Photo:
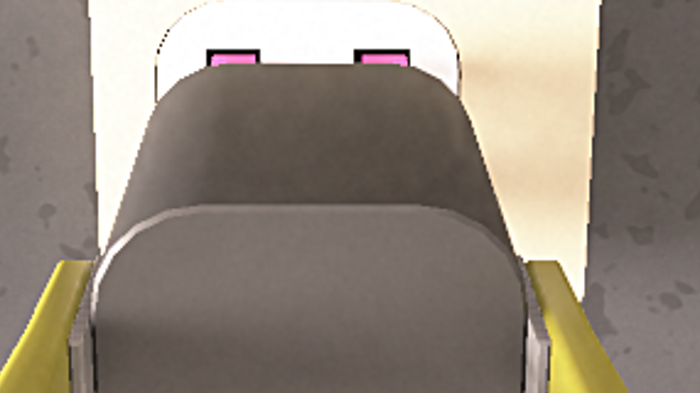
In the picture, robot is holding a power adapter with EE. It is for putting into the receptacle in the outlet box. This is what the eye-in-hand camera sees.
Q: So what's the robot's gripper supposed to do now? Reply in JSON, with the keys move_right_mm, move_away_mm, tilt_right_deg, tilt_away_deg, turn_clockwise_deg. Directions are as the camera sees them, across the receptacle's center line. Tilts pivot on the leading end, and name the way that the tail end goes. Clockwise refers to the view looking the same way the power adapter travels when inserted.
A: {"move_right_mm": -0.2, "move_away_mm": 0.3, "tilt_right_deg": 0, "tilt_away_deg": 0, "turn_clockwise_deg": 0}
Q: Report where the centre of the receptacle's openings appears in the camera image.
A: x=307, y=128
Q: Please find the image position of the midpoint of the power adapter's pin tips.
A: x=309, y=127
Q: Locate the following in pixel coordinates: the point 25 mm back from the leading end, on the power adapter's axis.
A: x=309, y=203
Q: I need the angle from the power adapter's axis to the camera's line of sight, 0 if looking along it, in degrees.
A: 23
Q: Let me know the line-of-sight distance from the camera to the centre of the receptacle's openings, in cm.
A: 18.2 cm
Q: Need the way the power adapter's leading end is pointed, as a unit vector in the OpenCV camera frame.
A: [0.00, -0.22, 0.97]
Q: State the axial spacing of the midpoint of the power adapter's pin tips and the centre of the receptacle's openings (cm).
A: 0.02
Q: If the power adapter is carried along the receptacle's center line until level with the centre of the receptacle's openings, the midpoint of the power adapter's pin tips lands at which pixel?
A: x=309, y=126
